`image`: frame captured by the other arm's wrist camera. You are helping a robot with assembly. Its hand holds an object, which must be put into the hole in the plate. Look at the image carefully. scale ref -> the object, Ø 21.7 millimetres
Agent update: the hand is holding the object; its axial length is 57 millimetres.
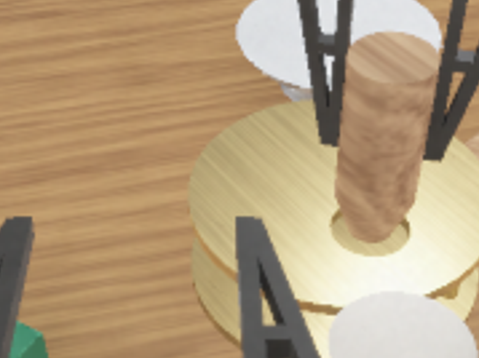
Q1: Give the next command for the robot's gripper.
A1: It's lined up and straight, so push it straight in.

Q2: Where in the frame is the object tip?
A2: [369, 227]

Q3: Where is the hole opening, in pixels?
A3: [370, 228]

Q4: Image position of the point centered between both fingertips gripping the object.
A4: [380, 148]

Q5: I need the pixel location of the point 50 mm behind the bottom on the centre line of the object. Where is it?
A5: [390, 80]

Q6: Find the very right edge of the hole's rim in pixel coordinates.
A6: [410, 233]

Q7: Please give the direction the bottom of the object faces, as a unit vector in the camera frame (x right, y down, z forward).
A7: [0.04, 0.71, 0.71]

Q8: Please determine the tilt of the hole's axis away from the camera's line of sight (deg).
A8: 46 deg

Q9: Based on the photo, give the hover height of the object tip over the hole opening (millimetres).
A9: 0.2 mm

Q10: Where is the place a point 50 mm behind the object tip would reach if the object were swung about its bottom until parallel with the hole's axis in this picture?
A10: [390, 80]

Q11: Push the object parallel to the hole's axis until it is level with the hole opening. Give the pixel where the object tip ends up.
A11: [369, 227]
